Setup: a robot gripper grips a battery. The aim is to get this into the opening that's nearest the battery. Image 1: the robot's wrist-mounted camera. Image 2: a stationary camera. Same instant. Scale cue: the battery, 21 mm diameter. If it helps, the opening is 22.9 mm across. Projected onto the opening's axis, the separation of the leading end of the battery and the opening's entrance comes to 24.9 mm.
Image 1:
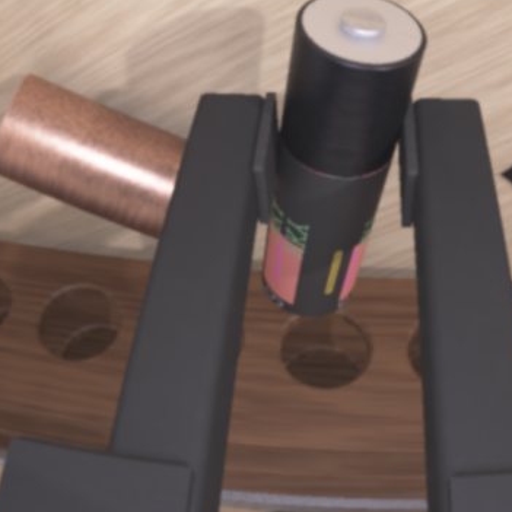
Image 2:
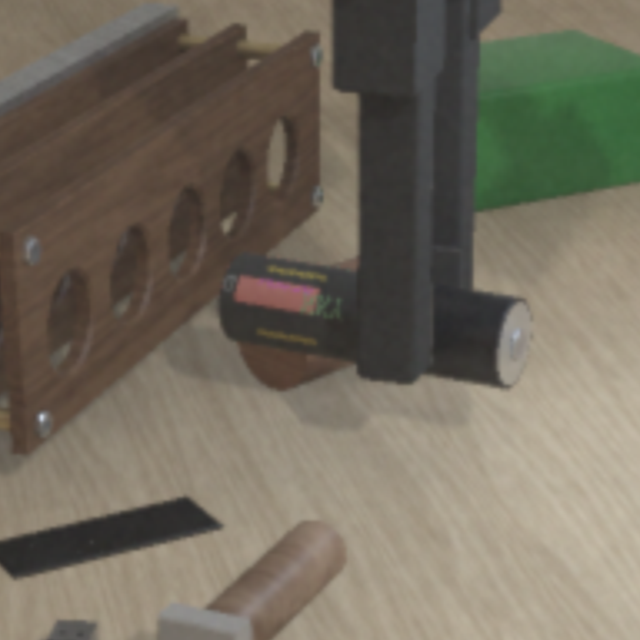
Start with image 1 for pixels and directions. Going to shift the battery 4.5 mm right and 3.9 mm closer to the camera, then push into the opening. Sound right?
Not yet. Tilt the battery's rear end 6° left, pivoting on its leading end. Then make that move, and push it straight in.
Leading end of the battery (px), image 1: [307, 279]
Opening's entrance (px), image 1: [324, 346]
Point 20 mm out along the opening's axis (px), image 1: [326, 305]
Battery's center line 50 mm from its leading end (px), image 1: [342, 119]
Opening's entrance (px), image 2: [132, 275]
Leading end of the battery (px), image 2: [239, 296]
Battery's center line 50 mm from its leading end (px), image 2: [433, 329]
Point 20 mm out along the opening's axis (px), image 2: [211, 285]
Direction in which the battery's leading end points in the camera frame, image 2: [-0.91, -0.20, 0.37]
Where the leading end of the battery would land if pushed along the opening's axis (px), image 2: [141, 284]
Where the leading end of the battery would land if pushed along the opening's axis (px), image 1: [307, 332]
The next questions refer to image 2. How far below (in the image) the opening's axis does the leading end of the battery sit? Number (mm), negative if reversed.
1.8
